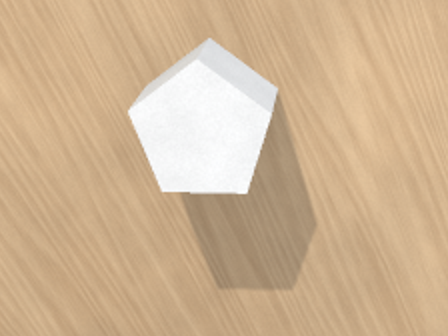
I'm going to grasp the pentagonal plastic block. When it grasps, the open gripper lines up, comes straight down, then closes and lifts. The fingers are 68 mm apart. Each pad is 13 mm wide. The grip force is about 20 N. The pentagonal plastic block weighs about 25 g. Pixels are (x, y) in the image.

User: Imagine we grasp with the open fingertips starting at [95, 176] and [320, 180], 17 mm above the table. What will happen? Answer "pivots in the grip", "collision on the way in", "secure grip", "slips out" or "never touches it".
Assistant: secure grip
